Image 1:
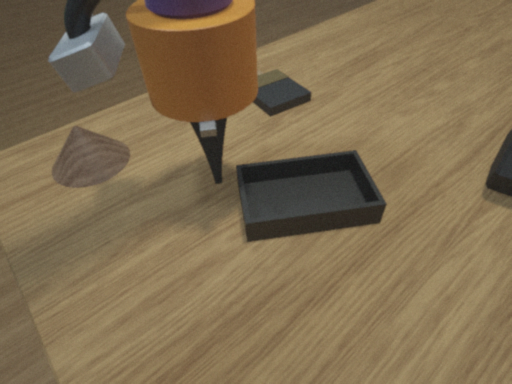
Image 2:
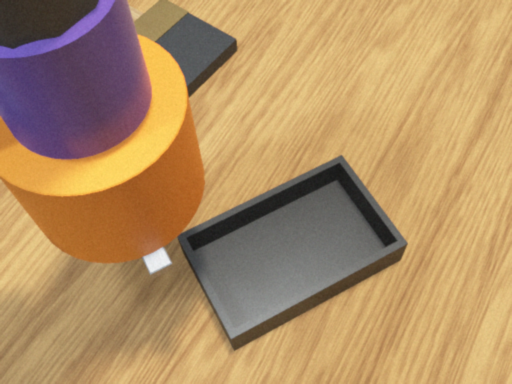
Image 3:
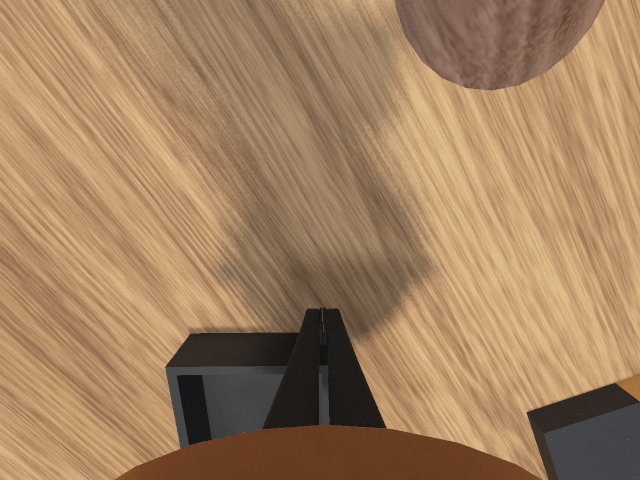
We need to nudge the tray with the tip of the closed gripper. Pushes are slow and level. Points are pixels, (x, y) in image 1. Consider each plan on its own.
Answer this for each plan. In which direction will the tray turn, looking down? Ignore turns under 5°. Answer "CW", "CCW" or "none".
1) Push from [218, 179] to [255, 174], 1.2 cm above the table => CW
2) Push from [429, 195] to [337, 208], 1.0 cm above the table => CW
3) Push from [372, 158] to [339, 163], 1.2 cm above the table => CCW
